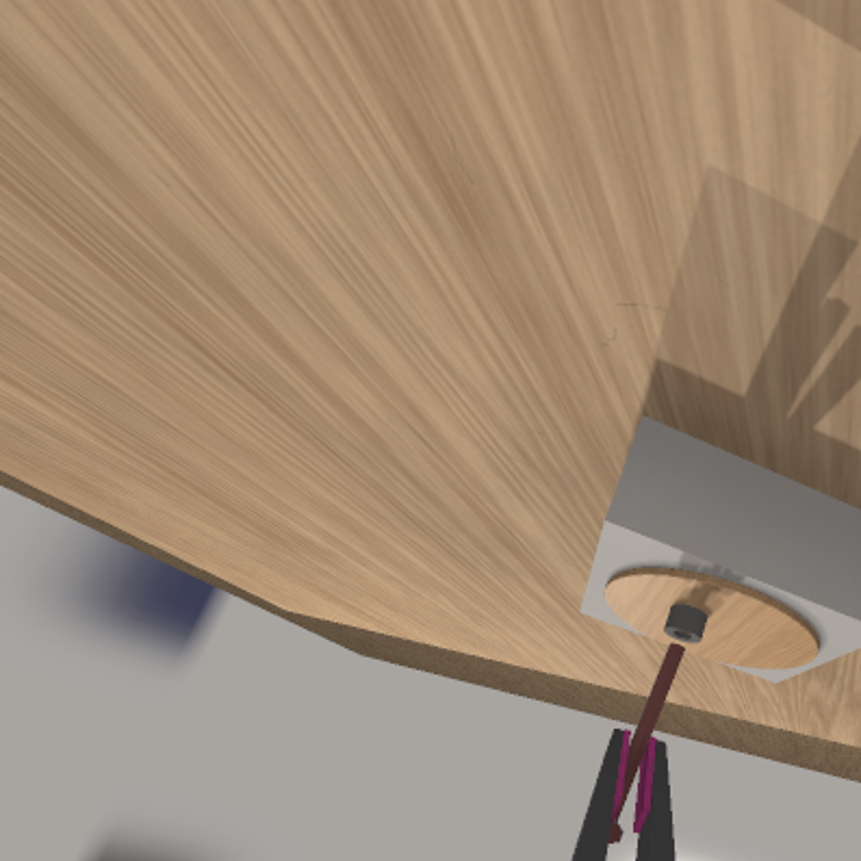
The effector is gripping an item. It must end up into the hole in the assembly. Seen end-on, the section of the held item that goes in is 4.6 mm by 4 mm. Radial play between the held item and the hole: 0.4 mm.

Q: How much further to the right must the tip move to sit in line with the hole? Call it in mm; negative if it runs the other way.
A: 0
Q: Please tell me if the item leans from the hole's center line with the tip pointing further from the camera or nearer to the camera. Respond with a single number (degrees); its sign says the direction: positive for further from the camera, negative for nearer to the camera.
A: -5
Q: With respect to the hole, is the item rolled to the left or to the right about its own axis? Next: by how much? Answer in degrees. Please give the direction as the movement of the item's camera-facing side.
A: Hard to tell from this view: somewhere between 51° left and 5° right. I'd look again from closer, or from another side.
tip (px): (677, 645)
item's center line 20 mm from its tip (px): (648, 718)
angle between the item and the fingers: 51°
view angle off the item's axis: 78°
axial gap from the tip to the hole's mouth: 3 mm
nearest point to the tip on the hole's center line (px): (679, 646)
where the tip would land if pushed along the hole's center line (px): (681, 635)
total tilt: 6°
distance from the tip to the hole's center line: 0 mm
